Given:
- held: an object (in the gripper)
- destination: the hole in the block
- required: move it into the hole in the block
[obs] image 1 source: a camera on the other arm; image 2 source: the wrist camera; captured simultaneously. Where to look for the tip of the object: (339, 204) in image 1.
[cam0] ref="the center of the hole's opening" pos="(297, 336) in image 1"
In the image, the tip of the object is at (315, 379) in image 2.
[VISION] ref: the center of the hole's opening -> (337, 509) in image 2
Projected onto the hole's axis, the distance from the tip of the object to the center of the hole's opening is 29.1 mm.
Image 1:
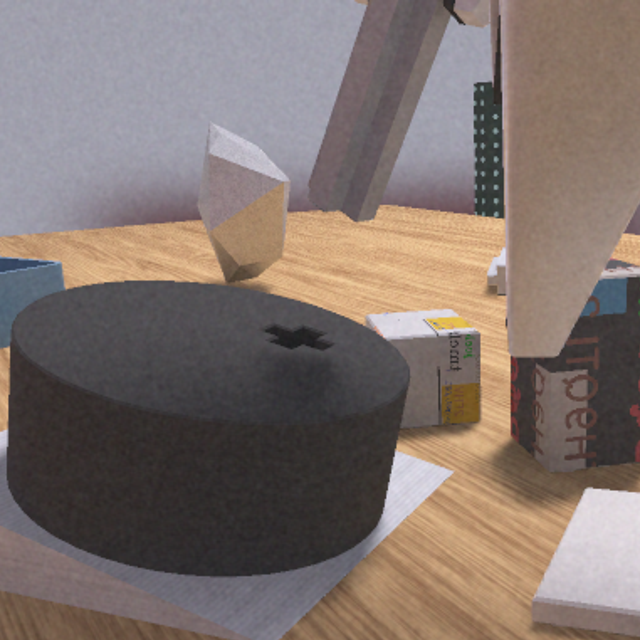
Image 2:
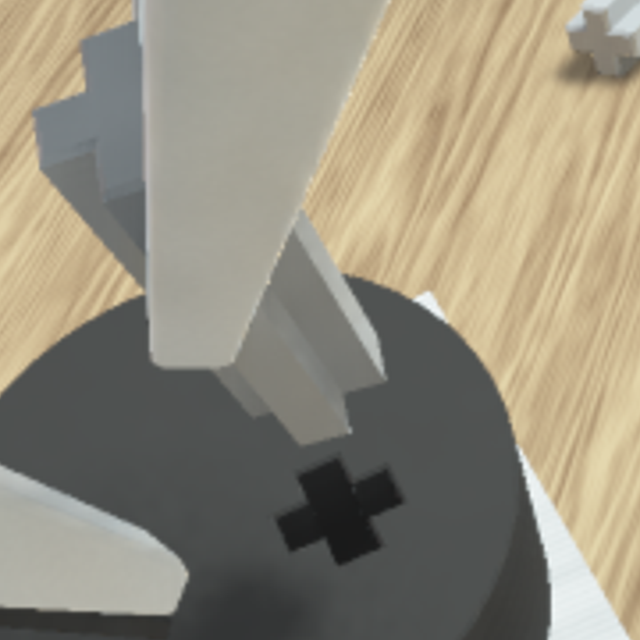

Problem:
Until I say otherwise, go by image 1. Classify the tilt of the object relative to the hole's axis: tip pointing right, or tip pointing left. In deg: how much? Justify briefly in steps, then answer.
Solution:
Tip at (339, 204)
30 mm back along its center line: (389, 64)
If it were straight, that would be at (364, 51)
The difference has a component of 26.2 px right
At about 5.26 px/mm, that's 26.2 / 5.26 = 5.0 mm
Its rear end leans asin(5.0 / 30) = 10° that way, so its tip points left
=> 10° left

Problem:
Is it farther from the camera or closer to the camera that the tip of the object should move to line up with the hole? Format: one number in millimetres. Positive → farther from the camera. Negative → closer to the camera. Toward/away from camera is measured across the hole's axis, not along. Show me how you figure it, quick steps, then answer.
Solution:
Image 1: tip at (339, 204), hole at (297, 336)
Image 2: tip at (315, 379), hole at (337, 509)
Let g be the gap along the axis, d the offset away from image 1's camera, and s the offset to the right in image 1
s ≈ 4.6 mm
In image 1 it looks 28.0 mm out along the axis: 0.95 g + 0.32 d = 28.0
In image 2 it looks 3.4 mm across the axis (right is positive): 0.89 d + 0.46 s = 3.4
Solving: g = 29.0 mm, d = 1.4 mm
=> -1.4

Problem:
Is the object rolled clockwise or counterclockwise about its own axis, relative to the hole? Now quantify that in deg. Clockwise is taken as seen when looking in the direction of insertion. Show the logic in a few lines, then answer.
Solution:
Across its tip, its midline runs from (318, 188) to (362, 221)
Matched to the hole, that would run from (313, 189) to (366, 220)
So it's rolled about 14° clockwise
=> 14° clockwise

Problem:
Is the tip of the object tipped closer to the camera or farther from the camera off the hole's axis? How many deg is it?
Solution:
12° farther

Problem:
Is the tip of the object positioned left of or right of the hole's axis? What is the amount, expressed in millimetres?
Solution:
4.6 mm right

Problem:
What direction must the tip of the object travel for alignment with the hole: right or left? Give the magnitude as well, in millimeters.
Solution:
4.6 mm left

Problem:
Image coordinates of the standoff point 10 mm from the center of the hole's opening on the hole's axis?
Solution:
(303, 292)

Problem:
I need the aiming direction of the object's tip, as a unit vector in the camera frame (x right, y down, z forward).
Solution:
[-0.35, 0.78, 0.52]

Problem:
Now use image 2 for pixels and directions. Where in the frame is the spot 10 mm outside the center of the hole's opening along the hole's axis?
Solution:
(317, 465)

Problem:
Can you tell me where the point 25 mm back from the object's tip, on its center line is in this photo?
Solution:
(249, 287)

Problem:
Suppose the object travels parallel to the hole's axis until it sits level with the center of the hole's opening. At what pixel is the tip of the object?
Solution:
(372, 518)

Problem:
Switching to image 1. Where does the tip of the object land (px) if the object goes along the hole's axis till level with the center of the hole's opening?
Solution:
(318, 337)
